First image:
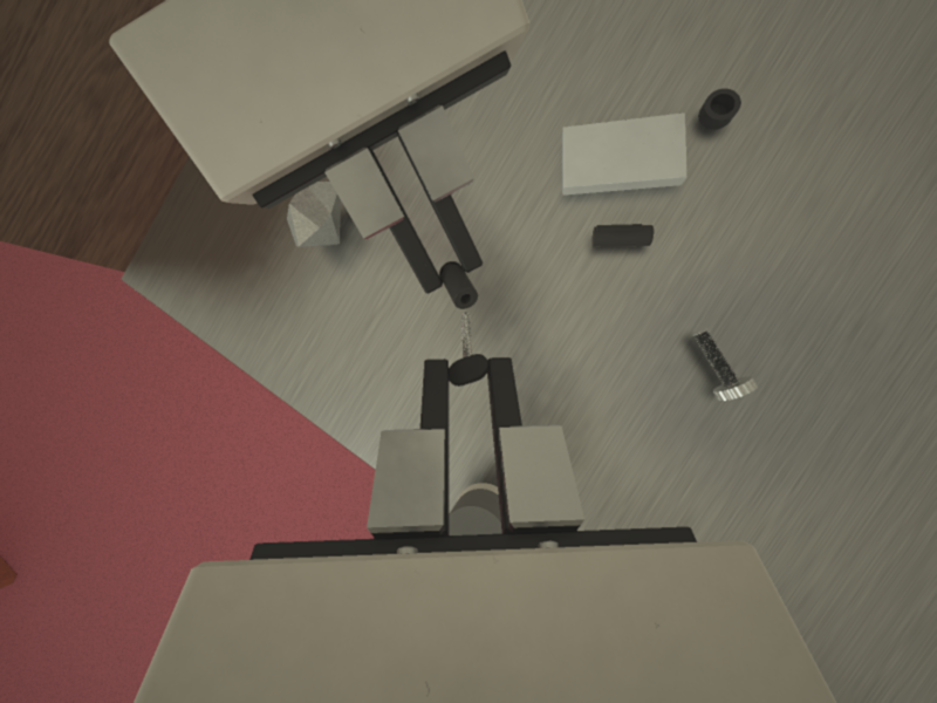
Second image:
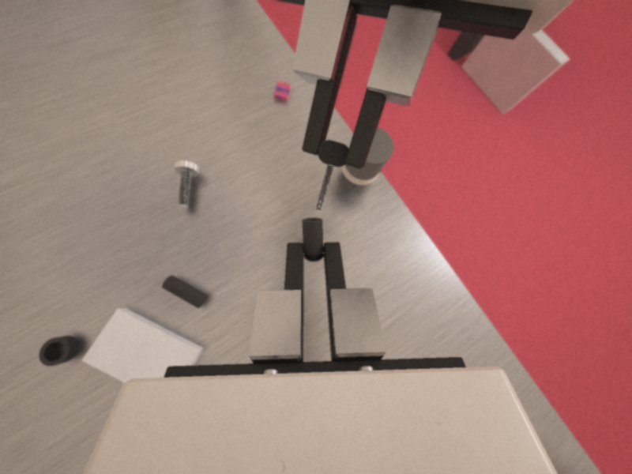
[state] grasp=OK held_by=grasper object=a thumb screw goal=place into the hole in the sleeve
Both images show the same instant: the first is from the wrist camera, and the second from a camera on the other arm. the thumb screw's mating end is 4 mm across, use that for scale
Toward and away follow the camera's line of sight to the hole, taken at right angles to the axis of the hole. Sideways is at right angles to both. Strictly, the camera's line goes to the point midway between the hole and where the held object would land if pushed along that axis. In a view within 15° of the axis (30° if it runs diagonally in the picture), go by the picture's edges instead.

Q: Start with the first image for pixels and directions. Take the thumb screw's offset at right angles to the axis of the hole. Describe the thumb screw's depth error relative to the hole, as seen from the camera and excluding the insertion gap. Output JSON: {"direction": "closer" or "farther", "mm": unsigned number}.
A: {"direction": "farther", "mm": 4}
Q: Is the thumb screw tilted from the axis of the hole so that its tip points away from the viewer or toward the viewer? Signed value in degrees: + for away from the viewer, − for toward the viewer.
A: 7
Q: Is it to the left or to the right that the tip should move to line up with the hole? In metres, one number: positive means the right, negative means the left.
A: 0.004
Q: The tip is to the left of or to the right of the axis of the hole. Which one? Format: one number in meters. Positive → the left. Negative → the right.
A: 0.004
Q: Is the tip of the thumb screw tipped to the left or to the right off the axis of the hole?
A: Right
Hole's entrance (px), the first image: (466, 299)
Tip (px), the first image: (465, 315)
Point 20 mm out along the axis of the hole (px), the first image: (482, 328)
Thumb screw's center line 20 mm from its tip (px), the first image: (467, 347)
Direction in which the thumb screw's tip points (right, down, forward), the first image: [-0.04, -0.73, 0.68]
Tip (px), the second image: (318, 210)
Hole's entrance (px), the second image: (312, 219)
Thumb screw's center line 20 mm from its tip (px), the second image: (327, 176)
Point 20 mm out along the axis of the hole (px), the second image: (310, 183)
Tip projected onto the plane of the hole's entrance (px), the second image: (318, 217)
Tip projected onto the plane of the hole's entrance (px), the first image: (462, 309)
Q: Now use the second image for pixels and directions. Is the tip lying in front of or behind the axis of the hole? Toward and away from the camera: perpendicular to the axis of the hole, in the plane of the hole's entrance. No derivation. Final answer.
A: Behind
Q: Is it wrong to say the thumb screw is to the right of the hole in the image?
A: No
